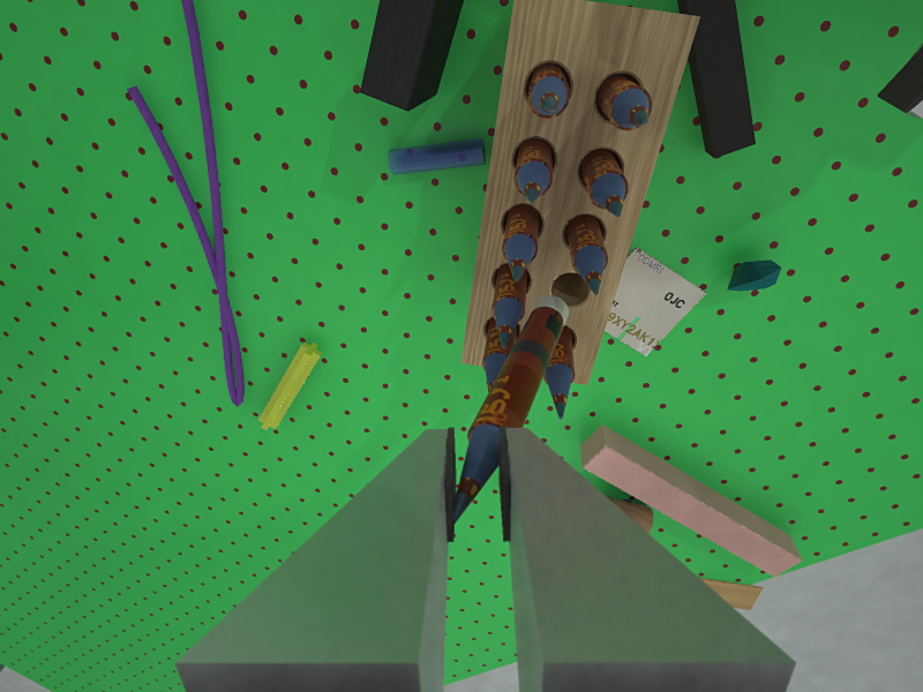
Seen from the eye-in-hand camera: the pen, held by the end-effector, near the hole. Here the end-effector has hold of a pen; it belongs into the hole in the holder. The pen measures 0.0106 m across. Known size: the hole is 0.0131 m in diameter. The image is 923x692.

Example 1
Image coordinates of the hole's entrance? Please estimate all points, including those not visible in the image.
(569,290)
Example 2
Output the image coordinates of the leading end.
(552,309)
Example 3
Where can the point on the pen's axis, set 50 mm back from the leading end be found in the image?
(509,400)
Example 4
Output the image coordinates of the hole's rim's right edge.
(589,289)
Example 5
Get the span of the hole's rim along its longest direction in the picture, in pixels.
38 px
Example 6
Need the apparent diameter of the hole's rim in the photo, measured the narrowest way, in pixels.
34 px
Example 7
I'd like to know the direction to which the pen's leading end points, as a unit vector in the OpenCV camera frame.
[0.34, -0.49, 0.80]
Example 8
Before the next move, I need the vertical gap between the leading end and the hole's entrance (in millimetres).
22.1 mm
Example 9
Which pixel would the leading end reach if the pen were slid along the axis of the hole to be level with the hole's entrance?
(551,281)
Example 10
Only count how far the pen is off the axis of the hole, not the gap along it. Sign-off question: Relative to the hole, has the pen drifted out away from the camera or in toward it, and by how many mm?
In toward the camera, 4.2 mm
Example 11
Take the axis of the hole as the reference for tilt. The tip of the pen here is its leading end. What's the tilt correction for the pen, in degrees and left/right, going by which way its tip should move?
12° left
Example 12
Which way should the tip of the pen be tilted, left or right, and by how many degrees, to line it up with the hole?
Left, 12 degrees
